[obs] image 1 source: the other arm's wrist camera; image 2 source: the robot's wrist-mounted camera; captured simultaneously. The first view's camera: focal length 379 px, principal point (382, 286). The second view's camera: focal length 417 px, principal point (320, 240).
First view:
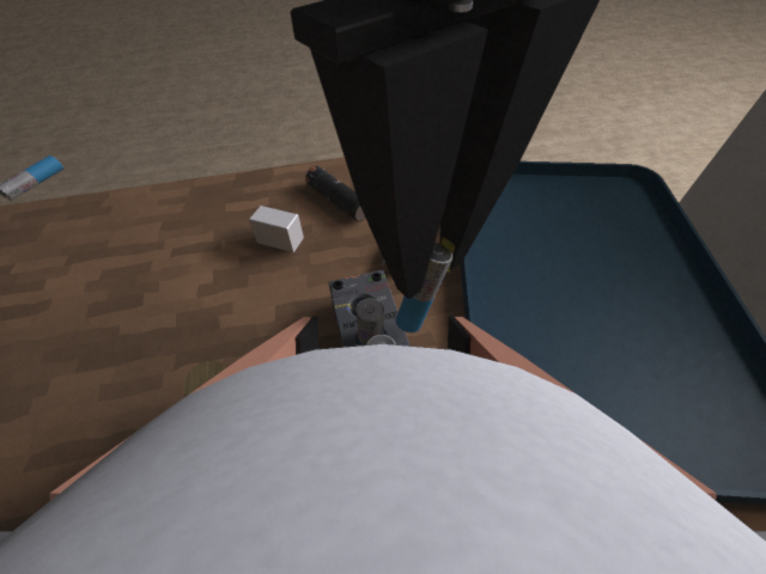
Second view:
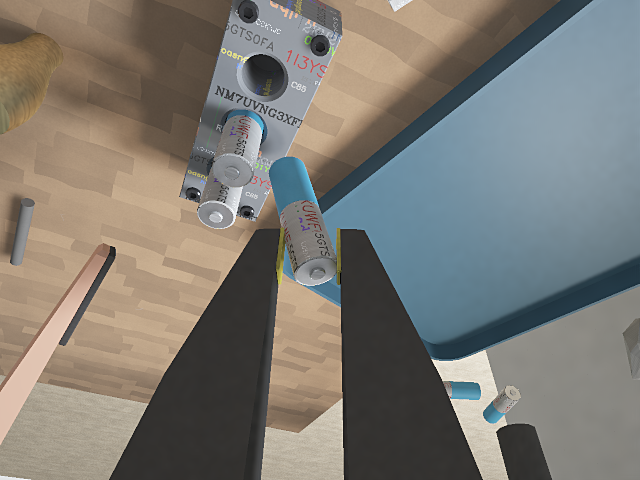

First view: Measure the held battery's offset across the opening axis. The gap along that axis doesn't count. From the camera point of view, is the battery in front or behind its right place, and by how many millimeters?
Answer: In front, 19.6 mm
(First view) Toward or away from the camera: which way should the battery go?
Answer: Away from the camera
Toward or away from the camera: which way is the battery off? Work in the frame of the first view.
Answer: Toward the camera
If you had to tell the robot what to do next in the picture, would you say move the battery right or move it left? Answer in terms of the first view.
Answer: I'd say move it left.
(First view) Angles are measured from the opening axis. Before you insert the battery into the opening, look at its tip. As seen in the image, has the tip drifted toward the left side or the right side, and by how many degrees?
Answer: The left side, 13 degrees
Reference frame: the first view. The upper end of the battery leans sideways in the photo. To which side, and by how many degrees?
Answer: Right, 13°
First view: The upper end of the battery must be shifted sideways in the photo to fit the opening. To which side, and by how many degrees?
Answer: Left, 13°
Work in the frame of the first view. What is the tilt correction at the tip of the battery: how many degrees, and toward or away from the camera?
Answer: 7° away from the camera
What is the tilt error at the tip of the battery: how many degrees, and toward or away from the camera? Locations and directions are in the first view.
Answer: 7° toward the camera
